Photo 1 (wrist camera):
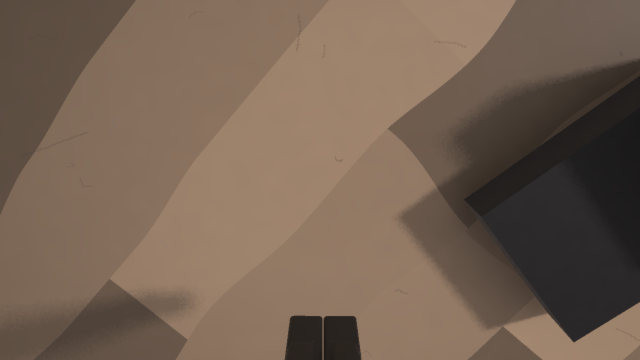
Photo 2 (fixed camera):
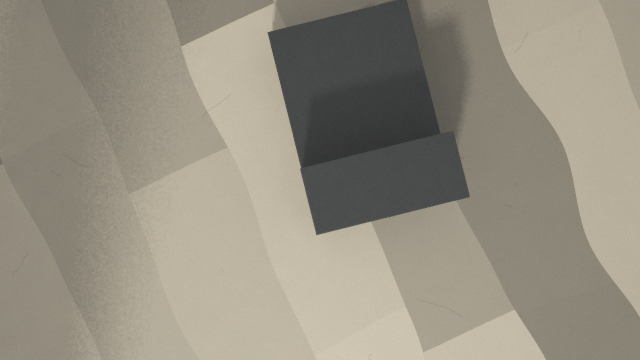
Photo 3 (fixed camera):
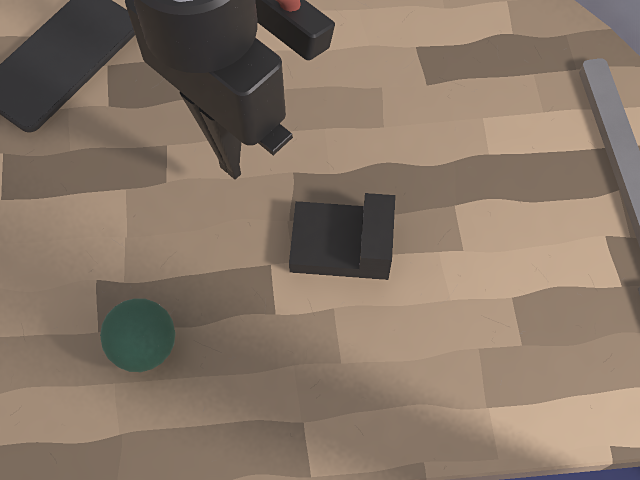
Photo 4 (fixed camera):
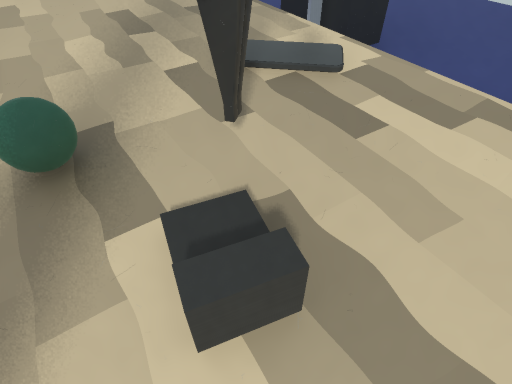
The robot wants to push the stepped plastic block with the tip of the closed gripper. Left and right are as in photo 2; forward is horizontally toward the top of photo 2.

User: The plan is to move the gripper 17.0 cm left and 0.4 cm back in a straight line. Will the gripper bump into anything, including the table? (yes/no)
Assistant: yes
